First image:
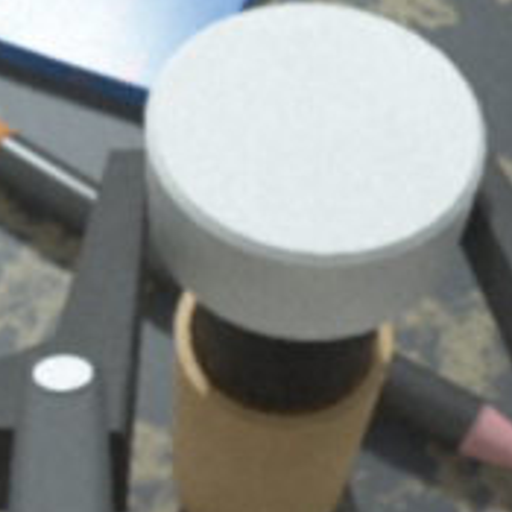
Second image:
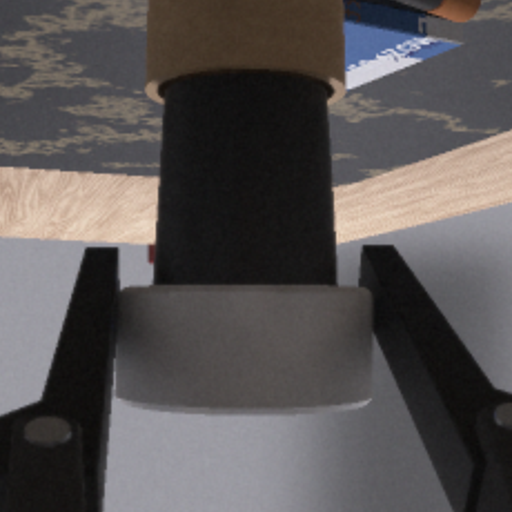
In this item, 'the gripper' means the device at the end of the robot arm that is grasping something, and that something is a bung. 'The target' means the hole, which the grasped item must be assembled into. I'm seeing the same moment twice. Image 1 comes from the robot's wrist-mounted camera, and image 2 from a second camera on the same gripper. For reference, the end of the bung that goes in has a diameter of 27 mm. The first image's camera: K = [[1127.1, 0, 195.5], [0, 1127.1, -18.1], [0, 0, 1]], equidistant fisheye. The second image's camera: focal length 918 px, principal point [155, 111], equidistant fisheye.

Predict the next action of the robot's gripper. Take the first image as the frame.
It's lined up and straight, so guide it straight in.
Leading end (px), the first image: [284, 329]
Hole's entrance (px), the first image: [284, 330]
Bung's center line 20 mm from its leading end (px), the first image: [297, 252]
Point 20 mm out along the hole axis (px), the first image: [298, 253]
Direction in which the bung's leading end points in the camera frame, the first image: [-0.02, 0.74, 0.68]
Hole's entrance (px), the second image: [245, 92]
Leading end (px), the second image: [245, 94]
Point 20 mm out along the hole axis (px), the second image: [244, 222]
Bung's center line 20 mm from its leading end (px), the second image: [245, 224]
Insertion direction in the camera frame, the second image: [0.03, -0.97, 0.23]
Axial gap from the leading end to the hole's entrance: 0 mm
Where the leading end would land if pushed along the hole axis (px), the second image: [245, 93]
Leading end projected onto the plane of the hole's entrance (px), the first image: [284, 330]
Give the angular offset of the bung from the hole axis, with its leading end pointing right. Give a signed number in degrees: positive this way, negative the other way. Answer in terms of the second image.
0
